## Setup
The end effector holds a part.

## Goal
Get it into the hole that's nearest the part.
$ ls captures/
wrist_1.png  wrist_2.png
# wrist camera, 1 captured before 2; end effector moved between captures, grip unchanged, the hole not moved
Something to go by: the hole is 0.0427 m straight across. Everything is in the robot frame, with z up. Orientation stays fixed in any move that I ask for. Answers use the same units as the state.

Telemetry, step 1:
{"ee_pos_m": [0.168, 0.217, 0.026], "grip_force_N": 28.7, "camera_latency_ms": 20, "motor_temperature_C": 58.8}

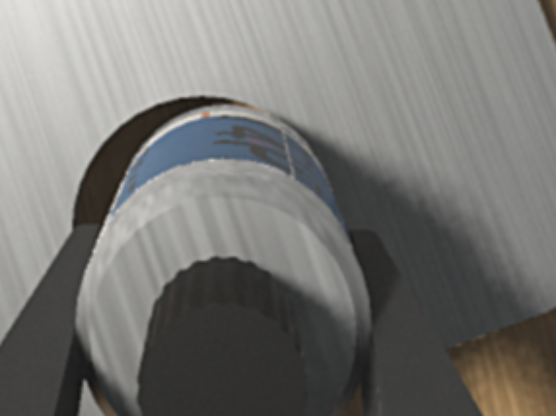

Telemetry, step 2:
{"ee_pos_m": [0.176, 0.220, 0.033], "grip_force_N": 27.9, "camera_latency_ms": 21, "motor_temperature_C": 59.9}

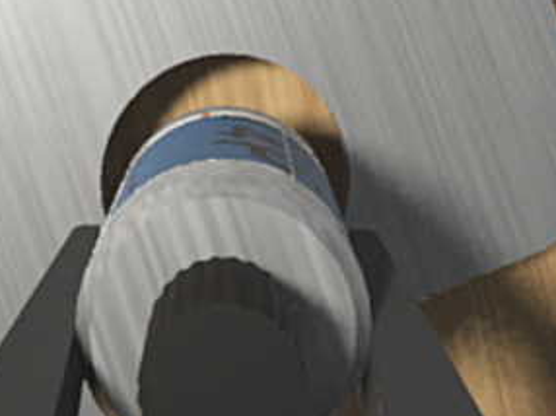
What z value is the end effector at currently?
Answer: 0.033 m
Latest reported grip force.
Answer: 27.9 N
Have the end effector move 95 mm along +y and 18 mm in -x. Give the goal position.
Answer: [0.158, 0.315, 0.033]
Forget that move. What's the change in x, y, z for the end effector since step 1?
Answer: [0.008, 0.003, 0.007]
